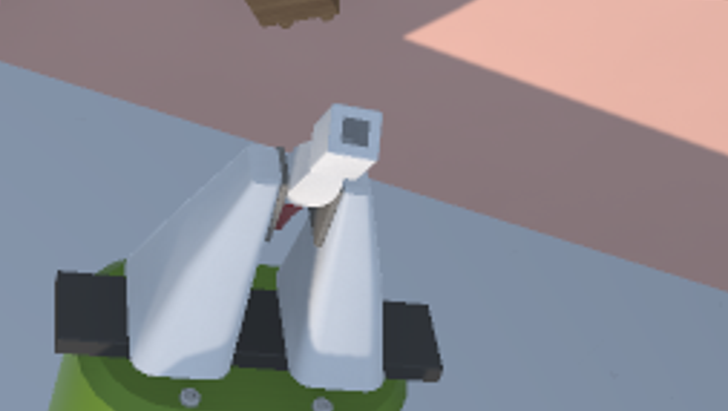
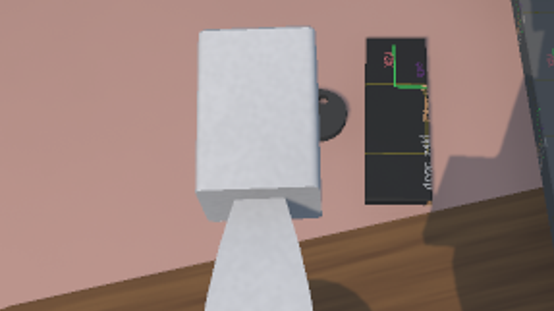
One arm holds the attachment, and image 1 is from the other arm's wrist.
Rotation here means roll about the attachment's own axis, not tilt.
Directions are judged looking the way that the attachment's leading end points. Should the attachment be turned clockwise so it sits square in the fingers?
Yes
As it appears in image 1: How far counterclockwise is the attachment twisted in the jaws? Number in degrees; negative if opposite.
-4
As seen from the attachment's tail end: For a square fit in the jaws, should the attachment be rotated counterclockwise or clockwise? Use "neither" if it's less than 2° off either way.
Clockwise
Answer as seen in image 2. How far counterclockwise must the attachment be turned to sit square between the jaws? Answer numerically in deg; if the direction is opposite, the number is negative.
-4
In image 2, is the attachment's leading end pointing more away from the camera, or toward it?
Away
